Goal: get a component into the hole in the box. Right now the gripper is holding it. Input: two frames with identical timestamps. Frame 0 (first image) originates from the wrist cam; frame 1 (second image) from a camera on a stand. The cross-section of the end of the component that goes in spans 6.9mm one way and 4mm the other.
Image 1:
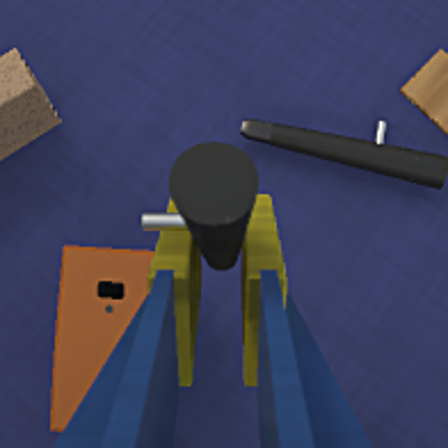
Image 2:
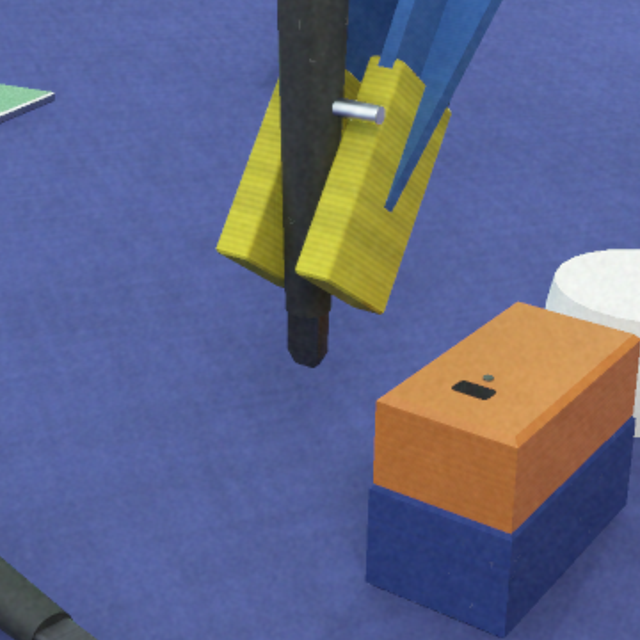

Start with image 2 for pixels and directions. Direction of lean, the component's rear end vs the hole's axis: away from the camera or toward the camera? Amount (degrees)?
0.0°
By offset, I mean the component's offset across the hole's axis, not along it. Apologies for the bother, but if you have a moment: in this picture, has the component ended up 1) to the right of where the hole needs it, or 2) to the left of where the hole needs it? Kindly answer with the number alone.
2
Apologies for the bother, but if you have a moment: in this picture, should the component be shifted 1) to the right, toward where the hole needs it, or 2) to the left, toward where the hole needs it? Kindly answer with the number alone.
1
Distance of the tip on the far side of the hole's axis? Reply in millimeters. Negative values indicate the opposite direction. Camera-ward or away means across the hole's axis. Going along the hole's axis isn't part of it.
7.4
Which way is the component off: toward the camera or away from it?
Away from the camera, 7.4 mm.
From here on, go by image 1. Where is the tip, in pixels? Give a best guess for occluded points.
(222, 261)
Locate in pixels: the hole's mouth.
(110, 290)
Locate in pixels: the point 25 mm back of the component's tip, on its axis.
(220, 245)
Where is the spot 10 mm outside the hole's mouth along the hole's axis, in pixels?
(102, 286)
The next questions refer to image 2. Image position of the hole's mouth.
(473, 390)
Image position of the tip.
(307, 362)
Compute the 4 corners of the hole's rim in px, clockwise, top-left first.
(448, 389), (461, 379), (499, 391), (486, 401)
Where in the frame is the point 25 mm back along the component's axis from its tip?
(309, 231)
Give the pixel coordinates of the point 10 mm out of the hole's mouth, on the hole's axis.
(477, 337)
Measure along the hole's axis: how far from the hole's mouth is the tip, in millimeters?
0.3 mm
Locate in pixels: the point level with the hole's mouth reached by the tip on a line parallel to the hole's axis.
(307, 364)
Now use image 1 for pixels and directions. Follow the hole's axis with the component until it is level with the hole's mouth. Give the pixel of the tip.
(222, 262)
